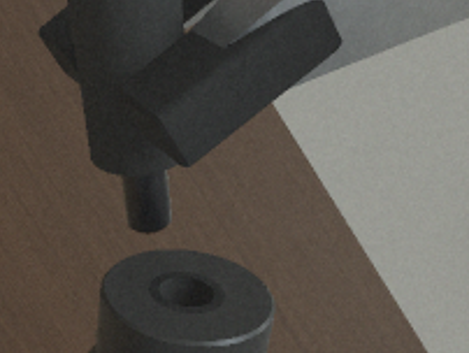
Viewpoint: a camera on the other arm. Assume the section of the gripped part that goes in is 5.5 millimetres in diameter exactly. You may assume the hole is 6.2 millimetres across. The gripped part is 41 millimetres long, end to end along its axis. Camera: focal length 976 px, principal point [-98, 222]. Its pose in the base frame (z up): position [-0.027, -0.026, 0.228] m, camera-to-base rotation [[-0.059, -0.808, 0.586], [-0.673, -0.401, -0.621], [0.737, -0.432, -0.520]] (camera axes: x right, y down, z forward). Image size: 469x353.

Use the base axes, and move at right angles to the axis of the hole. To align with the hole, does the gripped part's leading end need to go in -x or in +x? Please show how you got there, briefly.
Move right ≈ 5.2 mm, along [-0.31, -0.53, 0.79]
Move away from the camera ≈ -9.4 mm, along [0.86, -0.51, 0.00]
x: 5.2 × -0.31 + -9.4 × 0.86 = -9.7 mm
So: -x
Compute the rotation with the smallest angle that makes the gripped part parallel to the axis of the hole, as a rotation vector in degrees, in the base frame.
[10, -2, -4]
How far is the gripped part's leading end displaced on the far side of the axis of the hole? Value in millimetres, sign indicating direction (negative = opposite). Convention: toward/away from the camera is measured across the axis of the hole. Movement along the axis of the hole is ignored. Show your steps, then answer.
Tip at [149, 225], hole at [186, 291]
Gap along the axis ≈ 3.0 mm
Pushed straight in, it lands at [147, 245]
Its miss has a component of 41.3 px away from the camera
Scale that way ≈ 4.39 px/mm
Offset = 41.3 / 4.39 = 9.4 mm
So: 9.4
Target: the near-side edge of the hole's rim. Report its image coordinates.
[185, 306]
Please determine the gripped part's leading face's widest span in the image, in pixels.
32
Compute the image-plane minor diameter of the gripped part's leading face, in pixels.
17
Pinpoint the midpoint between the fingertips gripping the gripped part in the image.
[103, 94]
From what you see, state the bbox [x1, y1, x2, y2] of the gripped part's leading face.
[134, 216, 165, 234]
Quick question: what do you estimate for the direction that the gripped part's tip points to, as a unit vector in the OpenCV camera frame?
[0.23, 0.82, 0.52]
